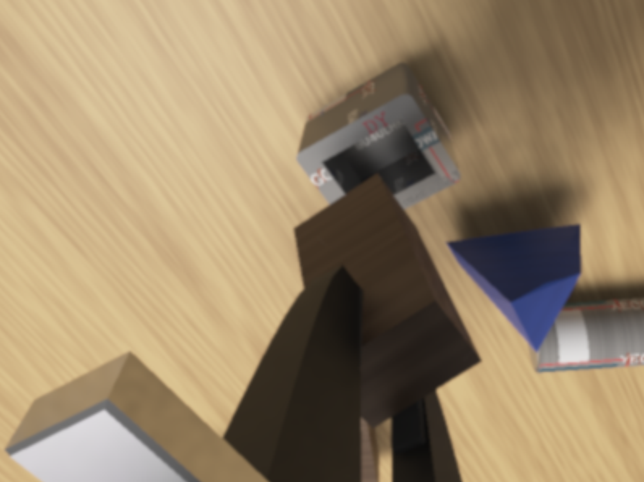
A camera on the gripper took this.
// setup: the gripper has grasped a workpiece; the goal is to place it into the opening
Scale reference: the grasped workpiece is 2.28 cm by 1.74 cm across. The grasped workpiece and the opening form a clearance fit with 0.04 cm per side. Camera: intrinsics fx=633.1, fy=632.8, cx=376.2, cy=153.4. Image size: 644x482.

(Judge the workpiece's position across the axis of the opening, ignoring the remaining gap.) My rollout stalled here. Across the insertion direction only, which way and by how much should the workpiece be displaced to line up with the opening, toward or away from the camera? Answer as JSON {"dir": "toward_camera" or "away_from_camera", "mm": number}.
{"dir": "toward_camera", "mm": 3.8}
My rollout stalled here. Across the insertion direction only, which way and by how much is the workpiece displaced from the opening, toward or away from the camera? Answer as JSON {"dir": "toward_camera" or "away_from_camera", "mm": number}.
{"dir": "away_from_camera", "mm": 3.8}
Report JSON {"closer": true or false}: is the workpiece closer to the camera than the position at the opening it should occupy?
{"closer": false}
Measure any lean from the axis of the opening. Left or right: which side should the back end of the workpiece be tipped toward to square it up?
Left
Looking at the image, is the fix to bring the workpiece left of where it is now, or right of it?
The fix is to bring it right.
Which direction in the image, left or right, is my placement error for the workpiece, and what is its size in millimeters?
Left, 5.4 mm
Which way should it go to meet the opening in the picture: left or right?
Right
